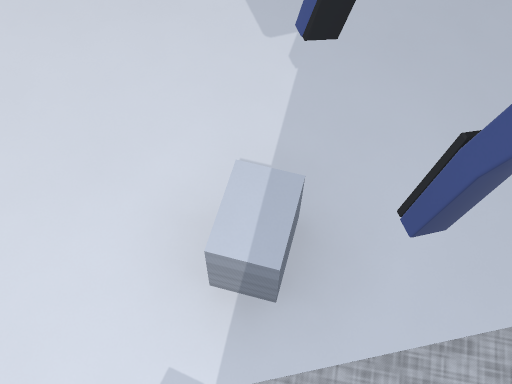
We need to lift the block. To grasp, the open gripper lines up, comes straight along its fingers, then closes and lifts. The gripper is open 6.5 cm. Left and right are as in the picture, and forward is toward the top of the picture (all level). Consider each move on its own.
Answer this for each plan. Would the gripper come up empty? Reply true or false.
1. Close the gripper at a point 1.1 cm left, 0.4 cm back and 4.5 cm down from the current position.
true
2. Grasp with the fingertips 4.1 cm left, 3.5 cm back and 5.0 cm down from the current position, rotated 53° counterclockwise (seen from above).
false
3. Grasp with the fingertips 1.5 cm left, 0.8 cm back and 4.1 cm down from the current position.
true
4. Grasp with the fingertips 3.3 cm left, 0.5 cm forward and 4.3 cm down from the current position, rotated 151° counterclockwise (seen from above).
true
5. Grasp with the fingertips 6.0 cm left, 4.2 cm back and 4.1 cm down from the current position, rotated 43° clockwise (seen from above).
true
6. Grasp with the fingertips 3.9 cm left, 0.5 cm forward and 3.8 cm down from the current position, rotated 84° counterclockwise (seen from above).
true
